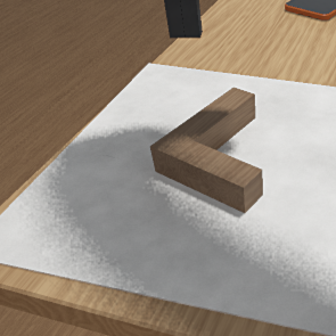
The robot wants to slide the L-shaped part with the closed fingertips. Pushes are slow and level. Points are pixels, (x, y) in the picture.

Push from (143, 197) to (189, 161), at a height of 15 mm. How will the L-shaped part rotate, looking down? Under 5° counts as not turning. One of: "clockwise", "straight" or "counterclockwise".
straight
